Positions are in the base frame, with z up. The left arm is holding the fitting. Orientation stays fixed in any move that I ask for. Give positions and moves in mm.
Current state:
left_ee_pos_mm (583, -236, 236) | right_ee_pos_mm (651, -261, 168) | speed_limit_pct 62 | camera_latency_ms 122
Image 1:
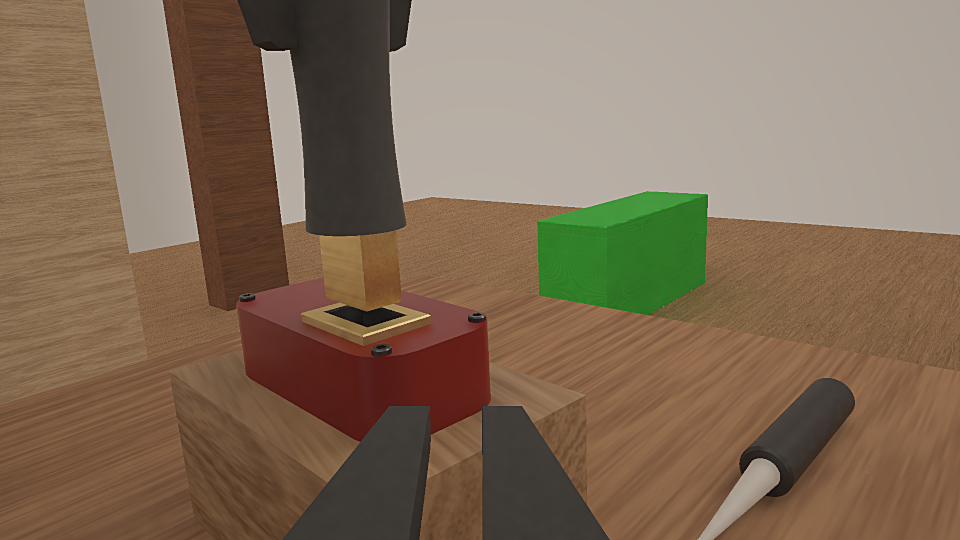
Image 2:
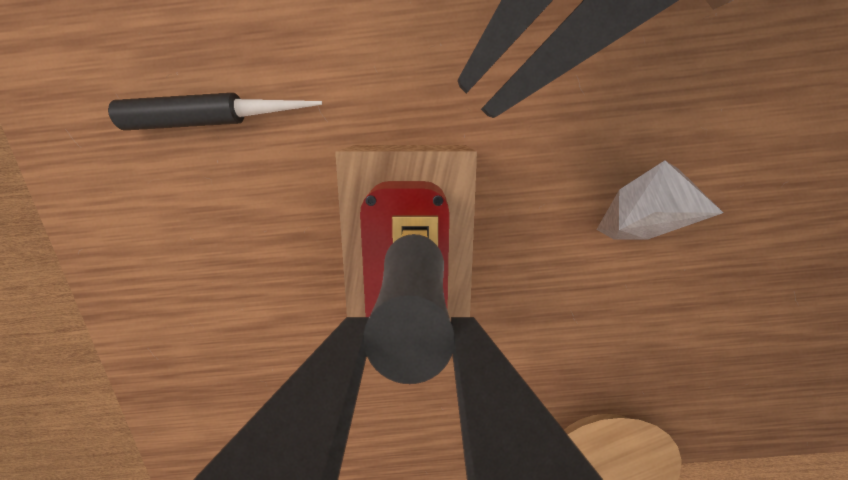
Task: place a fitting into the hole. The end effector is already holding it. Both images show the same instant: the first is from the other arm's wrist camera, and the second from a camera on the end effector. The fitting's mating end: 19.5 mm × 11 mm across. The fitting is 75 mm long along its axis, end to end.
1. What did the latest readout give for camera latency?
122 ms

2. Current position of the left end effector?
(583, -236, 236)
